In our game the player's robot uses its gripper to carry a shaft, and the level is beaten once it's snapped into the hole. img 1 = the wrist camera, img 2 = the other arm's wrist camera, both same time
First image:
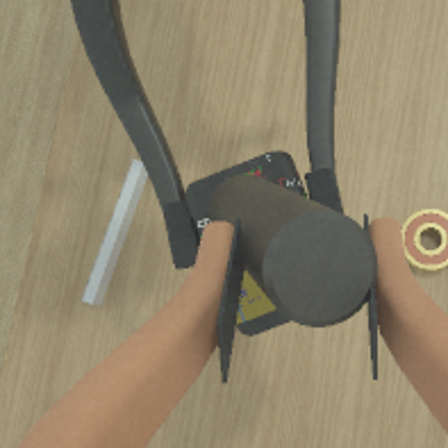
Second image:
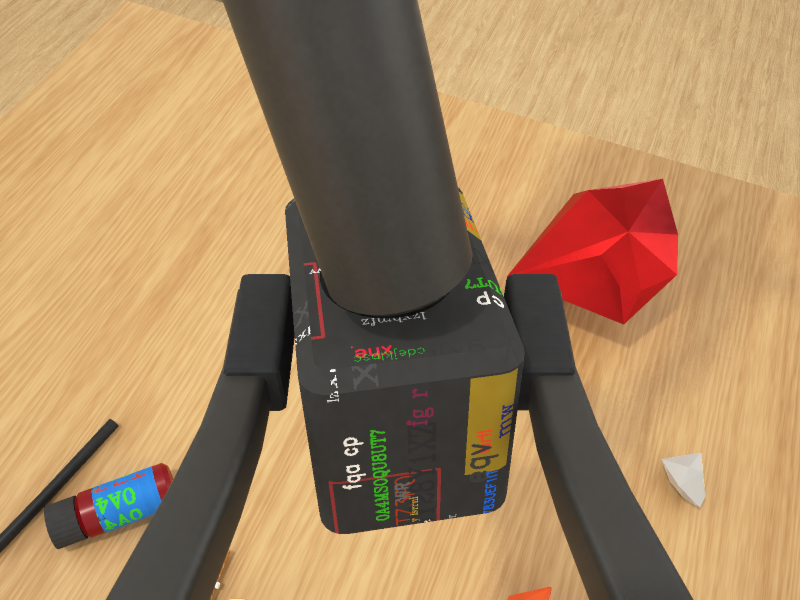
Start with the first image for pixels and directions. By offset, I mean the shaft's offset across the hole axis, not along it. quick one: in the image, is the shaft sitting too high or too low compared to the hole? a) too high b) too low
a

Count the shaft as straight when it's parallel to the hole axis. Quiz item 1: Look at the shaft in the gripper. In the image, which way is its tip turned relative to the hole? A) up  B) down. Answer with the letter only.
A

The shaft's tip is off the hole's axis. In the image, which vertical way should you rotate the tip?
Down

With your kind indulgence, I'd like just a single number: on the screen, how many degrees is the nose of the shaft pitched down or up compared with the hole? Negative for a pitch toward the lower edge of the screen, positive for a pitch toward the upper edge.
+2°

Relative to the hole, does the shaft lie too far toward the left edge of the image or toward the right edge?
It lies too far toward the left edge.

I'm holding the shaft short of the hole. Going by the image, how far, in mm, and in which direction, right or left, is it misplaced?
4 mm, left

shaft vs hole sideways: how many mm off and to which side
4 mm, left

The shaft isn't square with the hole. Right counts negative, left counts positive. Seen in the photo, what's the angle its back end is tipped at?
-13°
